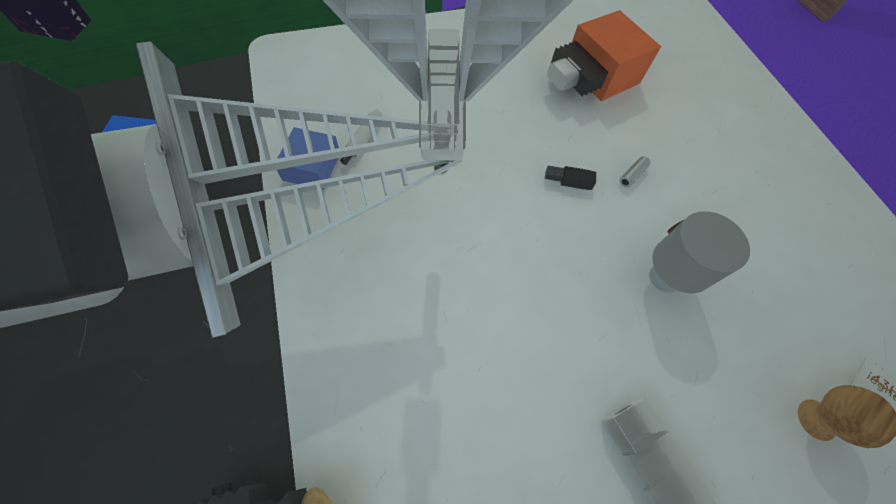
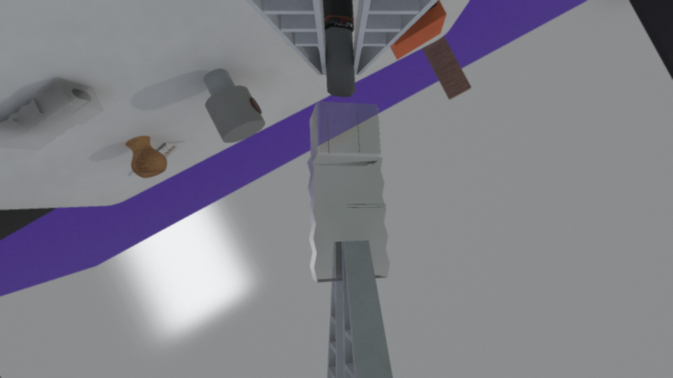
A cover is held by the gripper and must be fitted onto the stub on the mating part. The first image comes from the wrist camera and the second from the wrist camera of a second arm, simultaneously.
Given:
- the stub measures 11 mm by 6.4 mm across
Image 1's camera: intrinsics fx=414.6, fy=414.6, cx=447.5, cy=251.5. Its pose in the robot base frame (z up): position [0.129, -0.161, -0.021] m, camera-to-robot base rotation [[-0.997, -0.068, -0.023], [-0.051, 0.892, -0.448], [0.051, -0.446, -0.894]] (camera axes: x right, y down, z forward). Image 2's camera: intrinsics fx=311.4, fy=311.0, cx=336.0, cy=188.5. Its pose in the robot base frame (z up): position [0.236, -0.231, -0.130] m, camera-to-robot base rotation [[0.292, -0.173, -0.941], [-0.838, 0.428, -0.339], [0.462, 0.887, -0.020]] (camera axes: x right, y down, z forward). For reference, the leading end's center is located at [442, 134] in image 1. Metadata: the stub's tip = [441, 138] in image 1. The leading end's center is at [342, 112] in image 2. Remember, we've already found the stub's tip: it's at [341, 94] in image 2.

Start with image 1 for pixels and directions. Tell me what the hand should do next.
It's lined up and straight, so guide it straight on.
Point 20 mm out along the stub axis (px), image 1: [442, 124]
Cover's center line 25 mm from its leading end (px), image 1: [442, 114]
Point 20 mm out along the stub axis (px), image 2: [343, 145]
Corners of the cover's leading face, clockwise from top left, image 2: [316, 100], [378, 104], [363, 123], [309, 120]
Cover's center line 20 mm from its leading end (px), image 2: [344, 164]
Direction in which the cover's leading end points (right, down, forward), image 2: [-0.04, -0.98, 0.17]
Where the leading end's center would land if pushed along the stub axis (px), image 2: [341, 94]
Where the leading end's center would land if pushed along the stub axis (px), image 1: [441, 138]
